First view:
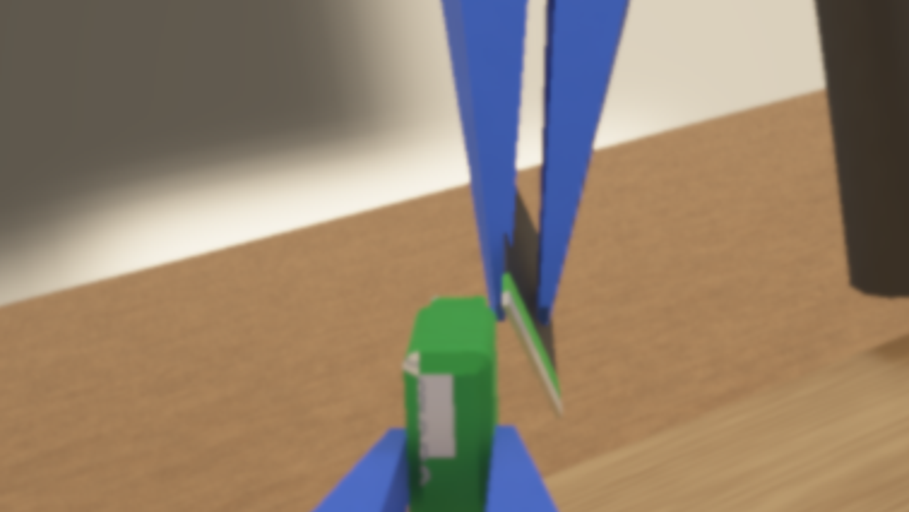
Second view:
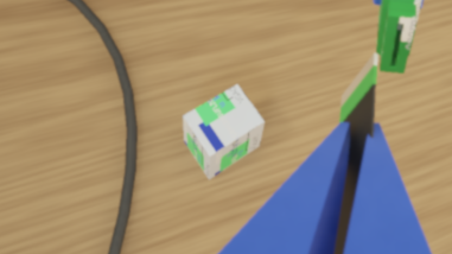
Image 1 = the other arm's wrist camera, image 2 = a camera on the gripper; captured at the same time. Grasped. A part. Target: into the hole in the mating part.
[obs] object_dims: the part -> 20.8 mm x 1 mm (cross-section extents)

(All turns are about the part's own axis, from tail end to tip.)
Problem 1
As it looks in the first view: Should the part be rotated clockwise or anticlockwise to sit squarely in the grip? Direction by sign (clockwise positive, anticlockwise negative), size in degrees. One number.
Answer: 27.8
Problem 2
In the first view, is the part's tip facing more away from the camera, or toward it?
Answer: toward
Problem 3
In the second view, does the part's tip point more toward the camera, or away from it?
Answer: away
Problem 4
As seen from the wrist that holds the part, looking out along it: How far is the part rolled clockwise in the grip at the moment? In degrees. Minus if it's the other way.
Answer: 27.8
